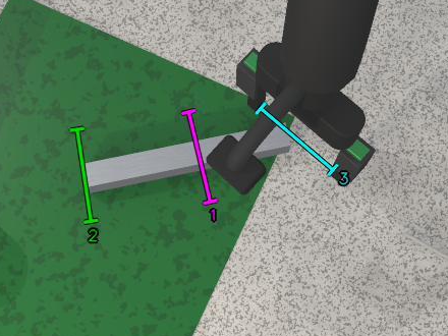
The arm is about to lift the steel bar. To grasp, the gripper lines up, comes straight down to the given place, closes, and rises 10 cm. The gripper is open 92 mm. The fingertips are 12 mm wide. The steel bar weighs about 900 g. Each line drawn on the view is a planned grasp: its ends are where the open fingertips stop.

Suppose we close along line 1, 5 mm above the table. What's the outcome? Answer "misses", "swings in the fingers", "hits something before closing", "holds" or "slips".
holds
